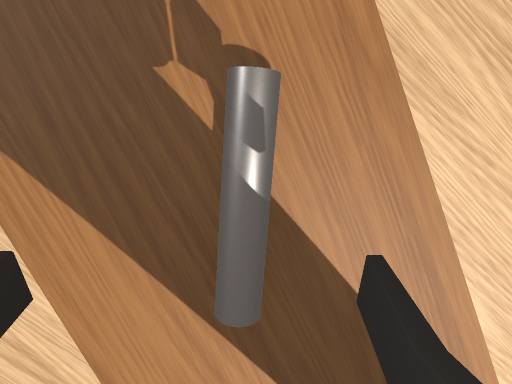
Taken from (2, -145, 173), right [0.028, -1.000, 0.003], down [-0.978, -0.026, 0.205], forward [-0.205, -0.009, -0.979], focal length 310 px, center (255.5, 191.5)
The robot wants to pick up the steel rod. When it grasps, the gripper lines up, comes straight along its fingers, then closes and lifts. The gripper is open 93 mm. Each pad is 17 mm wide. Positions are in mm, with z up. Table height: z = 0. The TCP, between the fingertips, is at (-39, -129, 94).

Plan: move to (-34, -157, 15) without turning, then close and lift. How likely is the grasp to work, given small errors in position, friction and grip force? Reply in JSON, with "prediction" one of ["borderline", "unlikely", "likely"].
{"prediction": "likely"}
